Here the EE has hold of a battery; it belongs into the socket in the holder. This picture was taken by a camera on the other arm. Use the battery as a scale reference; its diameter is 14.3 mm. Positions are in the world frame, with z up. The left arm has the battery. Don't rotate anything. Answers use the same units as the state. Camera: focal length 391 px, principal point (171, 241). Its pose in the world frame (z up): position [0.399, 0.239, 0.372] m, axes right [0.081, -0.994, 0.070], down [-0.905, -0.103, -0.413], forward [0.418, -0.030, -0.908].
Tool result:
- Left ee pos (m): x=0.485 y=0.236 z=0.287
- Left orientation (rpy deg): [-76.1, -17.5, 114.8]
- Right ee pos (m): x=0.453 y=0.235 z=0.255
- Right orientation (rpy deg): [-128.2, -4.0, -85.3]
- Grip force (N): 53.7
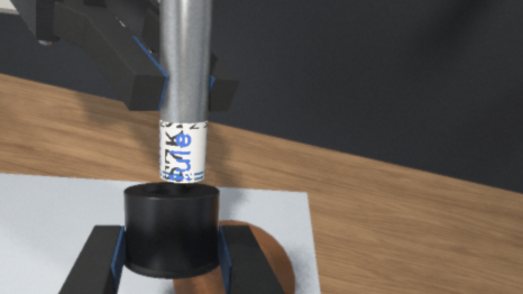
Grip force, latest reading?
53.7 N
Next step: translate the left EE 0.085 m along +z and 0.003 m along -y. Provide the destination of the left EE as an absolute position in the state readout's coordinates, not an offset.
x=0.485 y=0.233 z=0.372
